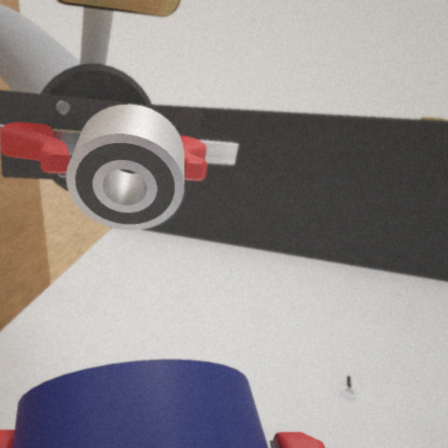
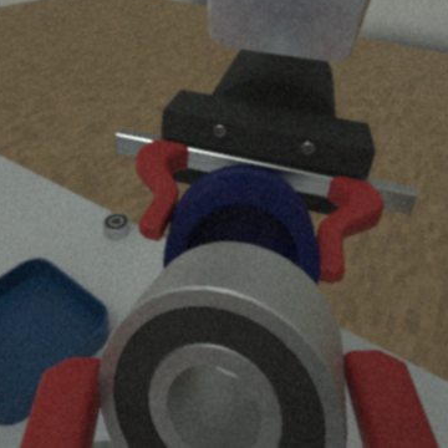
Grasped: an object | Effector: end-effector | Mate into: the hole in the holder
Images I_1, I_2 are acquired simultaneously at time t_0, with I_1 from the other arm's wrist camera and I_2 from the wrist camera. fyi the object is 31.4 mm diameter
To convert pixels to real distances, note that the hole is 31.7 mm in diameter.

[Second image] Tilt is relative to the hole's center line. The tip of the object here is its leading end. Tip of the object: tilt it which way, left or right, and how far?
11° to the left

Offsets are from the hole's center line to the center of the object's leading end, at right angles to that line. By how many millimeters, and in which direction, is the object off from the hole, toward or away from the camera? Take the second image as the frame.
10 mm toward the camera

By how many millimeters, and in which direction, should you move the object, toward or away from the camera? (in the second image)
10 mm away from the camera

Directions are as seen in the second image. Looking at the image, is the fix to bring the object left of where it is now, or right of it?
The fix is to bring it right.

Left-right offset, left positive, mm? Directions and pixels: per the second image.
1 mm
